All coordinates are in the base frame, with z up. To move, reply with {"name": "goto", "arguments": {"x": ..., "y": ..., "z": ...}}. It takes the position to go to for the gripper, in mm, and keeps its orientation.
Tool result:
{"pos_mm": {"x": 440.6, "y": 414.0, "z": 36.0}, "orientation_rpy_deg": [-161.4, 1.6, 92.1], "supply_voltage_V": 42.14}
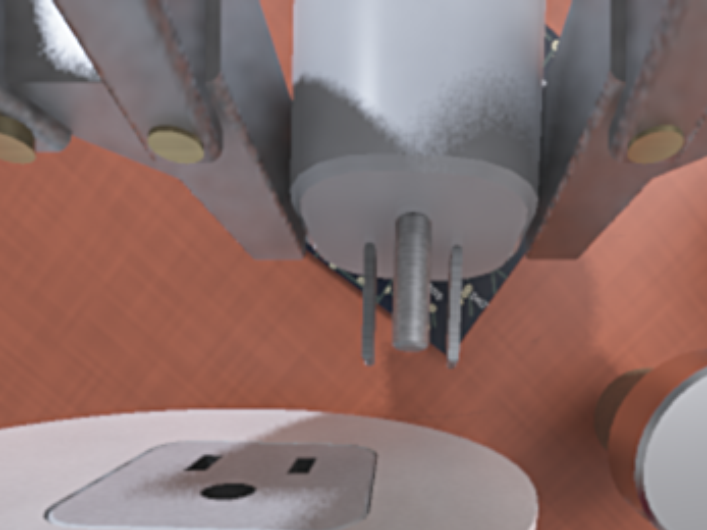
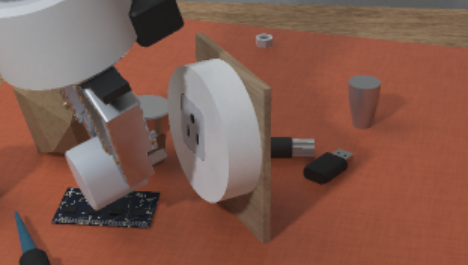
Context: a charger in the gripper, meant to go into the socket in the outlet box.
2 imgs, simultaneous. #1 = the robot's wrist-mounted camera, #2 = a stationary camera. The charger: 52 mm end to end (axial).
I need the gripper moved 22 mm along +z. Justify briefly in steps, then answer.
Now at {"x": 440.6, "y": 414.0, "z": 36.0}
Move by {"x": 0.0, "y": 0.0, "z": 22.0}
x: 440.6 + 0.0 = 440.6
y: 414.0 + 0.0 = 414.0
z: 36.0 + 22.0 = 58.0
=> {"name": "goto", "arguments": {"x": 440.6, "y": 414.0, "z": 58.0}}
